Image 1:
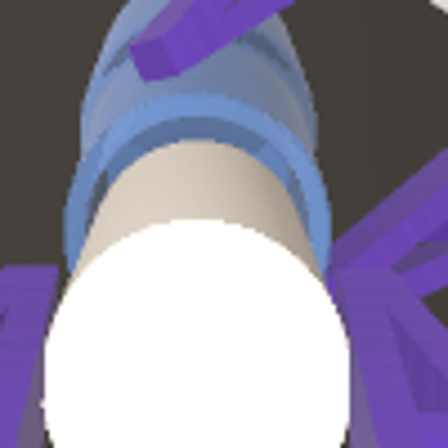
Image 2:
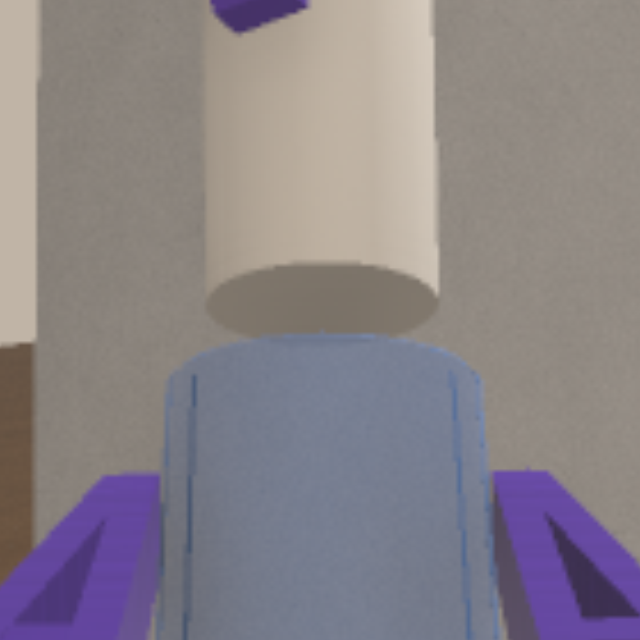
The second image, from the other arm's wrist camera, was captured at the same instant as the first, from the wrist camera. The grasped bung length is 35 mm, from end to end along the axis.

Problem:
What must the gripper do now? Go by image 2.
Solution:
It's lined up and straight, so guide it straight in.
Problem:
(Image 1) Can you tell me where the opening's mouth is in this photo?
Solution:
[197, 231]
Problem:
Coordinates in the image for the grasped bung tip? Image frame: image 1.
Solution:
[197, 251]
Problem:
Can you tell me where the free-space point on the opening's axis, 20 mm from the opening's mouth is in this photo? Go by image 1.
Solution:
[197, 292]
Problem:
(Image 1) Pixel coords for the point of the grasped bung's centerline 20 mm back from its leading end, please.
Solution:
[197, 317]
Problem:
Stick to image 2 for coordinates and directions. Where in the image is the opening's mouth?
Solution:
[323, 385]
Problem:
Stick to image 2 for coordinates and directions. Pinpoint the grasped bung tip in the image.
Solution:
[322, 306]
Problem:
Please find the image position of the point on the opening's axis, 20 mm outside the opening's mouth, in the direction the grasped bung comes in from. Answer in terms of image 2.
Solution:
[320, 169]
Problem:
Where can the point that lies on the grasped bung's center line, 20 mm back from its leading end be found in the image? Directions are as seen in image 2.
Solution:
[319, 102]
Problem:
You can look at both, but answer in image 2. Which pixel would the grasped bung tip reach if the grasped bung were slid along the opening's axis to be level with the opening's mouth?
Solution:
[323, 385]
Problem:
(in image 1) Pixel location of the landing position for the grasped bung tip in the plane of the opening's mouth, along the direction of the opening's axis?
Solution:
[197, 231]
